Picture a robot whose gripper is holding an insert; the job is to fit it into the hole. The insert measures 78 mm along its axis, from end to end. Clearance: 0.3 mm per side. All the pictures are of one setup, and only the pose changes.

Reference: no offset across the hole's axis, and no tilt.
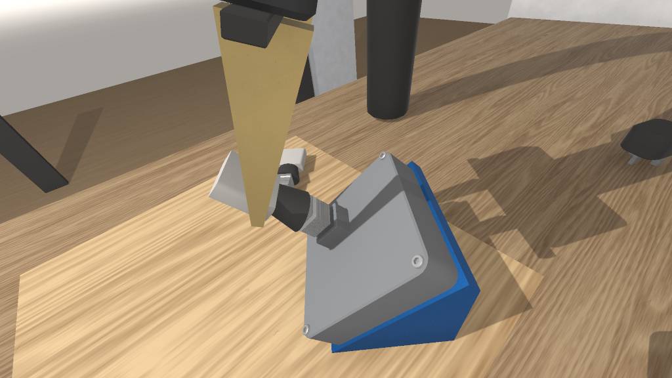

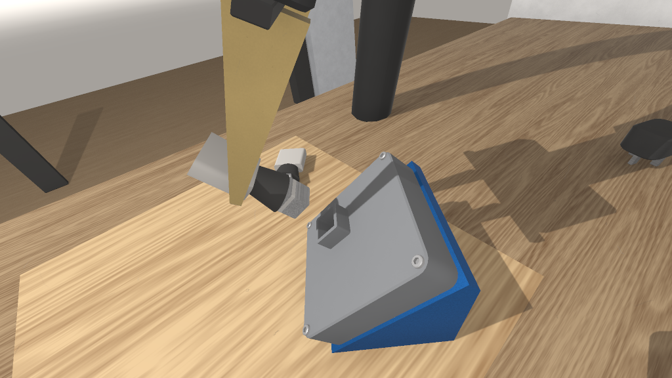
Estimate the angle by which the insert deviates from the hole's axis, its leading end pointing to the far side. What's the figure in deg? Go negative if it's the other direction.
0
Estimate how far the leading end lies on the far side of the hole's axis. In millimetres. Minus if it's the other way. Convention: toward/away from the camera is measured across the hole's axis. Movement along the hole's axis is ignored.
13
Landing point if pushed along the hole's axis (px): (321, 212)

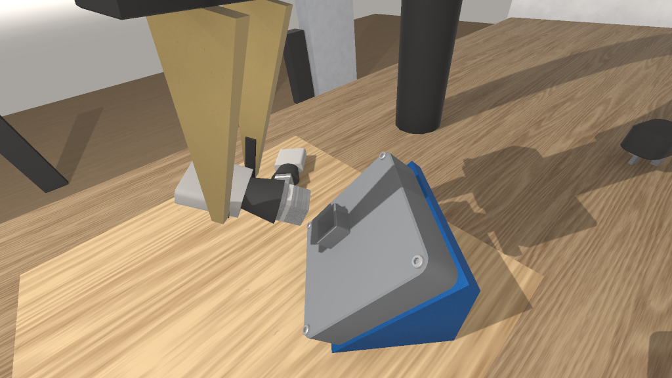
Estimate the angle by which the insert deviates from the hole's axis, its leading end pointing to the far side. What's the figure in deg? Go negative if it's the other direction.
-12
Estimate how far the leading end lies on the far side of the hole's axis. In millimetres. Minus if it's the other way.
-2
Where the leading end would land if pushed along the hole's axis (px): (328, 219)

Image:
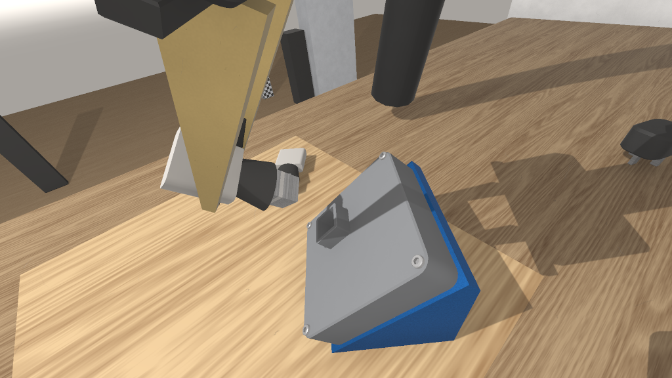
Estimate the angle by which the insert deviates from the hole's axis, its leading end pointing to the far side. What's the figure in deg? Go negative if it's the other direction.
11
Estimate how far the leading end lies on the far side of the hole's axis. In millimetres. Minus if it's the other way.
9
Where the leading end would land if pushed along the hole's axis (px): (325, 210)

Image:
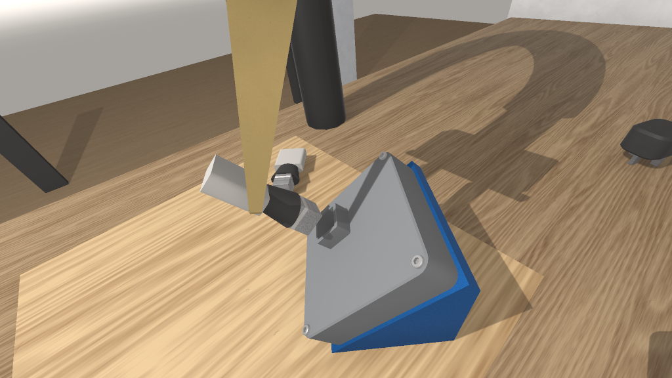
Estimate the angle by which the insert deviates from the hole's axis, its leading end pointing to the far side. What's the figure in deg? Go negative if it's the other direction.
2
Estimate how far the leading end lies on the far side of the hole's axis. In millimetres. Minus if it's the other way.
4
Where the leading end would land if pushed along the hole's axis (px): (322, 223)
